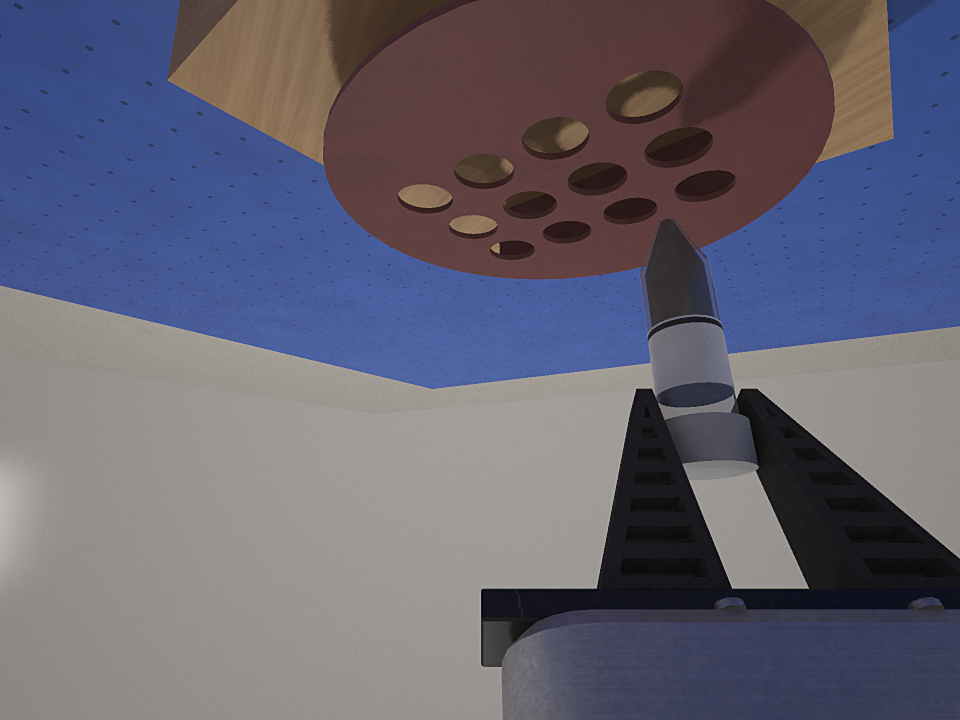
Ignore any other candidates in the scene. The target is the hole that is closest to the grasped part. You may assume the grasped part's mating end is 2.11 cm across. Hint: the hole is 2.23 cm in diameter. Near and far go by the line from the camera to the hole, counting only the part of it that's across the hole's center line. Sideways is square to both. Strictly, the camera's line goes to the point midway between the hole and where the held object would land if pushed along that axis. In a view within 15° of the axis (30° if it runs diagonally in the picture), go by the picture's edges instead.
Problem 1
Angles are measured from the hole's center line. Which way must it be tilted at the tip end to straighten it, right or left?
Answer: right

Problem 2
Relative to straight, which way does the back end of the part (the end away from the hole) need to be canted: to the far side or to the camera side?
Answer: Far side

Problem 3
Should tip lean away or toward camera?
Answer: toward

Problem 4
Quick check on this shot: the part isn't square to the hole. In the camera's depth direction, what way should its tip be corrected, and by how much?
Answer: Toward the camera, 10°

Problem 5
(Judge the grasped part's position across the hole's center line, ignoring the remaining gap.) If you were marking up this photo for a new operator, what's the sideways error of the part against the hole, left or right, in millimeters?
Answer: Left, 5.8 mm

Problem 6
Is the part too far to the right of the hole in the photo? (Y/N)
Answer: N
